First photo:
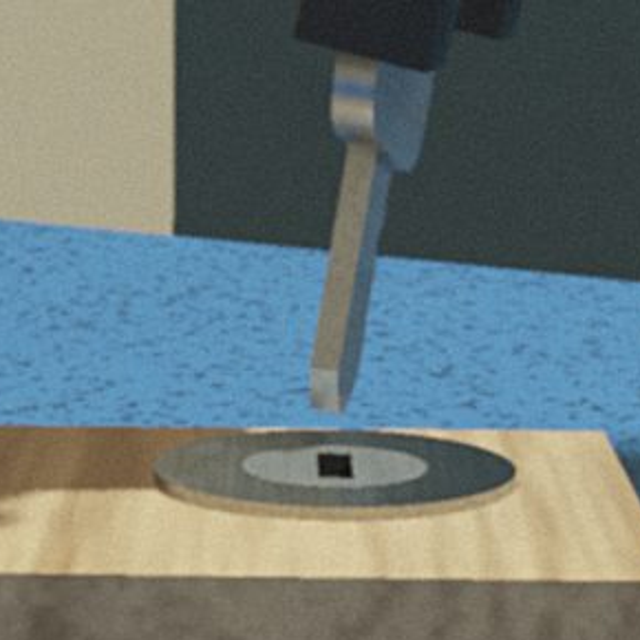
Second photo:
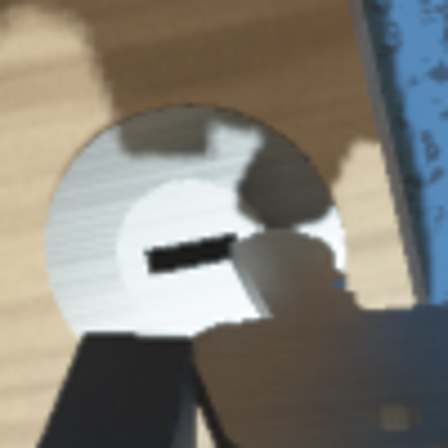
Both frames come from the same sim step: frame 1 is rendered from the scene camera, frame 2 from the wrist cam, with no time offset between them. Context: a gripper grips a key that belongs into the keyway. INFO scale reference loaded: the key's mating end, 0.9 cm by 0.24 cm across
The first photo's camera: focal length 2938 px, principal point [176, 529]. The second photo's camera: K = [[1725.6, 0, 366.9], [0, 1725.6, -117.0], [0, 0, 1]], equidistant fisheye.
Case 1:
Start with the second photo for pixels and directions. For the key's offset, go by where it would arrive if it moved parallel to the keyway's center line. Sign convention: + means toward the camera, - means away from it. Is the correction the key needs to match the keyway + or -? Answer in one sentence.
The correction is -.

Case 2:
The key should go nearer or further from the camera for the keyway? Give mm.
Further, 5 mm.

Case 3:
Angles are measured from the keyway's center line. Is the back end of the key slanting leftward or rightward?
It slants rightward.

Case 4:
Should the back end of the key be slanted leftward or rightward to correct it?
It should be slanted leftward.

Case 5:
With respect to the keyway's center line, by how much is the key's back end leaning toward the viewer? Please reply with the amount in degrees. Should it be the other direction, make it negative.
-1

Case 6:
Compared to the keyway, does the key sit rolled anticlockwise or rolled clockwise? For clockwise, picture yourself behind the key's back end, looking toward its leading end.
clockwise

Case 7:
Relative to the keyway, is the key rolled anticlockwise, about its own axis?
no
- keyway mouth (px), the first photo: [334, 465]
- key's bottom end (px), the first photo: [327, 410]
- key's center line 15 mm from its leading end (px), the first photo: [358, 233]
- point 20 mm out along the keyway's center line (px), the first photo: [339, 220]
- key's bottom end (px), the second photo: [272, 240]
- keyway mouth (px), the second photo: [193, 254]
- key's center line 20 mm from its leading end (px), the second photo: [322, 322]
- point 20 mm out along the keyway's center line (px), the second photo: [167, 315]
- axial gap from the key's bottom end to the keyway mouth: 3 mm
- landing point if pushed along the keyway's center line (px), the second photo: [274, 233]
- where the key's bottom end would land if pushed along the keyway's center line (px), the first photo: [326, 444]

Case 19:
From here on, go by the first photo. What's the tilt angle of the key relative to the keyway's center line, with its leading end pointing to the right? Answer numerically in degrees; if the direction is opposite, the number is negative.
-9

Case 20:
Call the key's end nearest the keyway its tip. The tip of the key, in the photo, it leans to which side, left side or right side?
left

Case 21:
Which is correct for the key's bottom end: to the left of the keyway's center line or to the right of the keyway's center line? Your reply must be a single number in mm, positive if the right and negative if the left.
-1

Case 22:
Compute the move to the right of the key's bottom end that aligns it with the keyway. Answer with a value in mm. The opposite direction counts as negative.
+1
